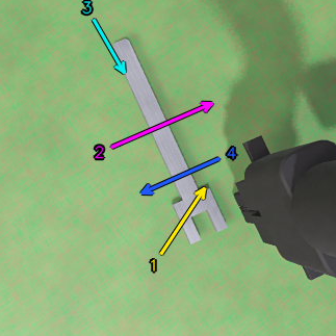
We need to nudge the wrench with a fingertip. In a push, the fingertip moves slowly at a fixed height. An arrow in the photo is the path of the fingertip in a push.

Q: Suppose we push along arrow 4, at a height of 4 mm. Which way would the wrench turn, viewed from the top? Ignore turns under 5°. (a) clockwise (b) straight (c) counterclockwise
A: a
